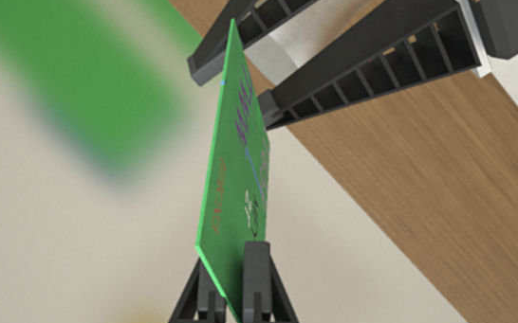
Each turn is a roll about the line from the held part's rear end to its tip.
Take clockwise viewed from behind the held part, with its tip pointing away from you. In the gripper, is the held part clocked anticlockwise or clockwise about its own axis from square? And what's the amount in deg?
Anticlockwise, 16 degrees

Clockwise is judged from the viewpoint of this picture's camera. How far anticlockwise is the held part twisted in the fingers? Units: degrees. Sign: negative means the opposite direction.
+16

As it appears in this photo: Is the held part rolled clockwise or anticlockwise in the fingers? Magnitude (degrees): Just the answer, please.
Anticlockwise, 16 degrees
